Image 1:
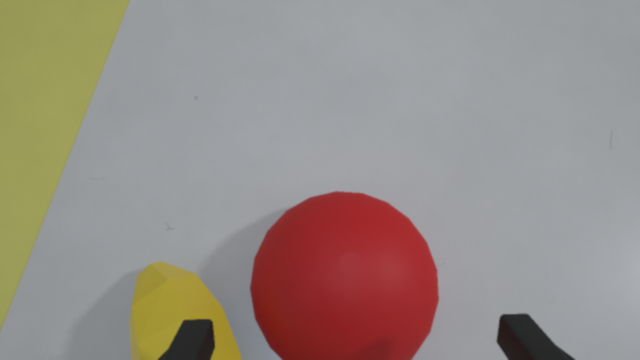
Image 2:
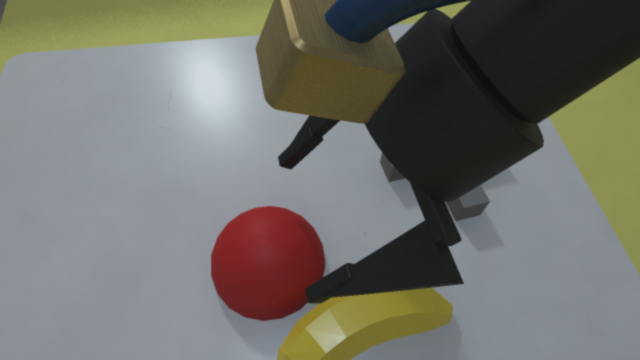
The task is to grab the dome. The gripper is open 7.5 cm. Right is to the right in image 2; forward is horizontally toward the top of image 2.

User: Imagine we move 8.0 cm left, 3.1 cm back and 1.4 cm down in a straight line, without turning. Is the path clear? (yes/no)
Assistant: yes
